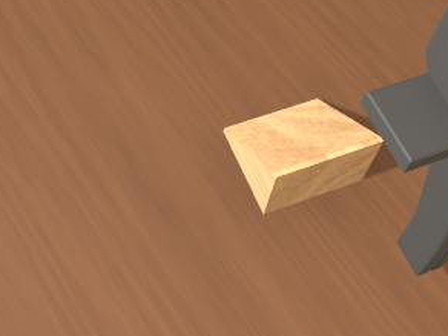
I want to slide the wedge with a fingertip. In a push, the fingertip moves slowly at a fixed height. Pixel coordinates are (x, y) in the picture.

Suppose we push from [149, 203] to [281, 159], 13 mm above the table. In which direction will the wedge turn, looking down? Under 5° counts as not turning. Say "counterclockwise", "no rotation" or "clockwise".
no rotation
